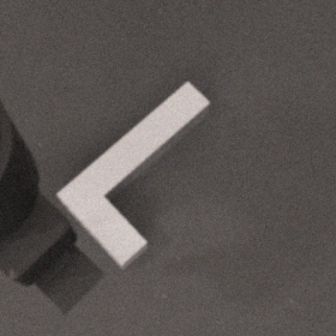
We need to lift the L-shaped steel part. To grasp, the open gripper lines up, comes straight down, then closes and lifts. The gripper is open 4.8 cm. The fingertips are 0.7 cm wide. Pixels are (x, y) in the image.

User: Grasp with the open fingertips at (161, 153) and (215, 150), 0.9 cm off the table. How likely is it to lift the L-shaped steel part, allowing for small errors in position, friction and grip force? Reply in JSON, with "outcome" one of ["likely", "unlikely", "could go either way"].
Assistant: {"outcome": "unlikely"}
